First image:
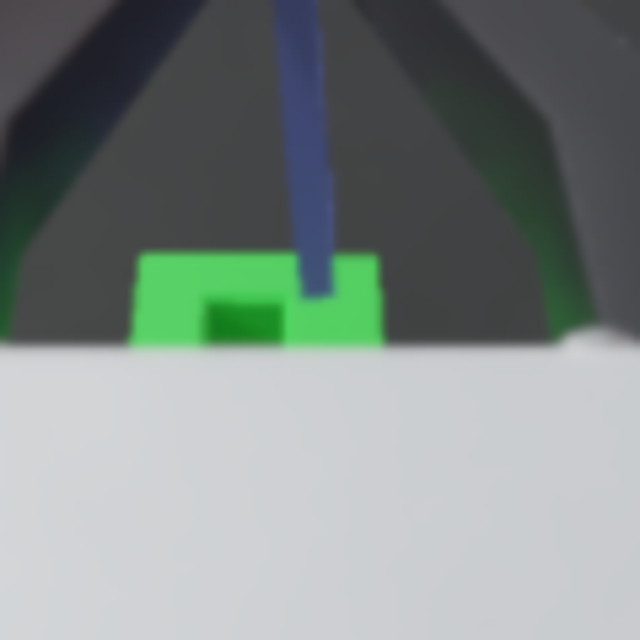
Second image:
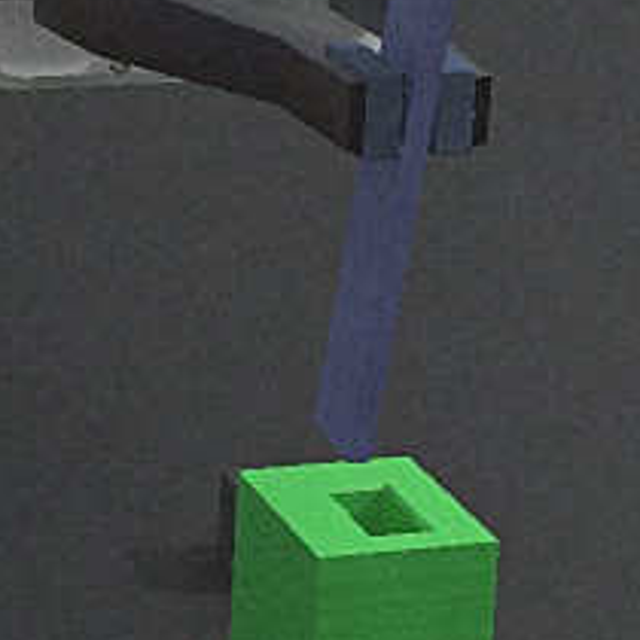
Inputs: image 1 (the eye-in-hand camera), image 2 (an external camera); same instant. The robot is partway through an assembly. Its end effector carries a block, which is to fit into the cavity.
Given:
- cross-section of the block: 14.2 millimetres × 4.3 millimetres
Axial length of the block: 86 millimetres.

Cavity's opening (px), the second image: (378, 509)
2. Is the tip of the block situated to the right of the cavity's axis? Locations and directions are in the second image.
No
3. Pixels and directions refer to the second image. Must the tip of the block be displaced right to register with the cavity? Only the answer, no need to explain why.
Yes
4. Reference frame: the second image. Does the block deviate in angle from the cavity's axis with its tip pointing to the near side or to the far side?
Far side
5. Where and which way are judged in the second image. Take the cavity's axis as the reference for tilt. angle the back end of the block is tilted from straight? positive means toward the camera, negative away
+5°
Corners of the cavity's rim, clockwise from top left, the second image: (328, 489), (383, 484), (429, 529), (373, 534)
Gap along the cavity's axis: 13.5 mm
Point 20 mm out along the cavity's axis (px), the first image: (242, 246)
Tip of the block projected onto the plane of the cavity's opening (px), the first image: (315, 337)
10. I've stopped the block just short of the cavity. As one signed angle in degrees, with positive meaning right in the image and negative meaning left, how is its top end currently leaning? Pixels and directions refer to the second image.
7°
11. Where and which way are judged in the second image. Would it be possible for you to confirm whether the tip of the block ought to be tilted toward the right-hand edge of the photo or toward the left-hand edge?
It ought to be tilted toward the right-hand edge.
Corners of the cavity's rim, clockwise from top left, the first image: (207, 297), (284, 298), (283, 435), (199, 435)
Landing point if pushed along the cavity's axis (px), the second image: (337, 522)
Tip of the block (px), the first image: (316, 259)
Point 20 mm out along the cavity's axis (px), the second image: (384, 392)
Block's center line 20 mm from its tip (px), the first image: (305, 120)
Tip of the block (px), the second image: (341, 443)
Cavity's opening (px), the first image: (244, 363)
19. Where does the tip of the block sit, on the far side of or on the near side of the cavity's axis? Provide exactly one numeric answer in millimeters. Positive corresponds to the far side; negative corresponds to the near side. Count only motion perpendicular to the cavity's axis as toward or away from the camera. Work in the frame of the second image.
-7.0
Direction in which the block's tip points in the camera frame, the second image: [-0.14, 0.95, 0.27]
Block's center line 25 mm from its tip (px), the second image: (367, 301)
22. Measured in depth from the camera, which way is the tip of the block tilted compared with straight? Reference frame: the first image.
Toward the camera
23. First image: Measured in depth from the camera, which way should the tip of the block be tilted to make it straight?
Away from the camera
